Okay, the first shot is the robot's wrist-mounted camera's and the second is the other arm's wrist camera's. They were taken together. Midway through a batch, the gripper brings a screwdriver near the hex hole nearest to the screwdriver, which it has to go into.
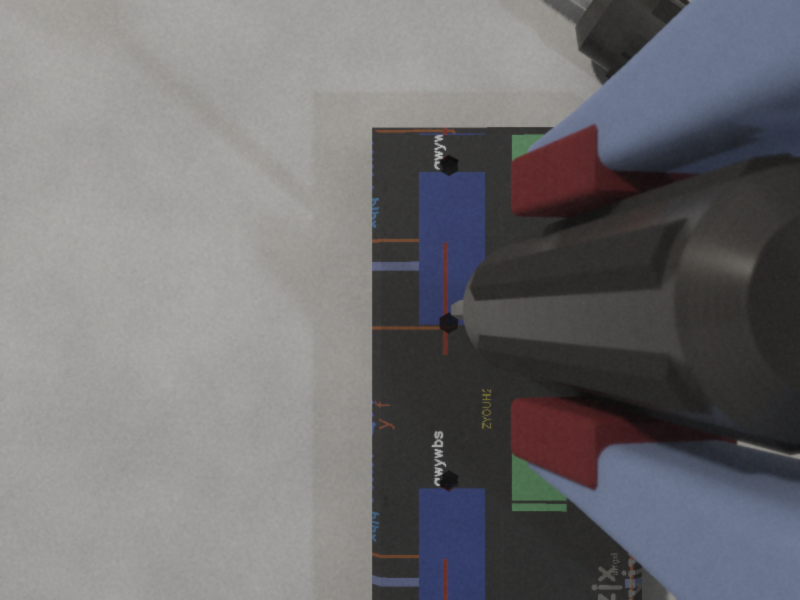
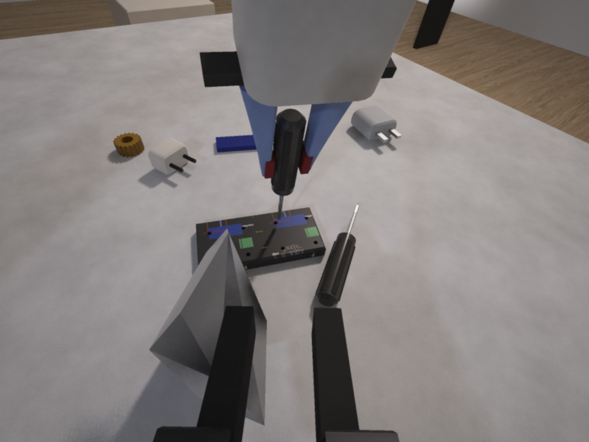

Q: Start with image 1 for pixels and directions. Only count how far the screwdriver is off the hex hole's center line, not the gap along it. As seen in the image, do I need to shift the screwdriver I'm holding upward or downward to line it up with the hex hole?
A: downward
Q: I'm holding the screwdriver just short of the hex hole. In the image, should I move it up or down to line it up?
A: down
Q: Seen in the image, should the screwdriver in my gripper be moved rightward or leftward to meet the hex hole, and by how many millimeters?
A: Leftward, 2 mm
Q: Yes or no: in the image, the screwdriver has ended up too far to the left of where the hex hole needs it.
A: No
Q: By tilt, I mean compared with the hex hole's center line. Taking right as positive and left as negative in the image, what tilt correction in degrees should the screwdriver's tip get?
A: 9°
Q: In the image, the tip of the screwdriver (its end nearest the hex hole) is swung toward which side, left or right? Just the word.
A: left
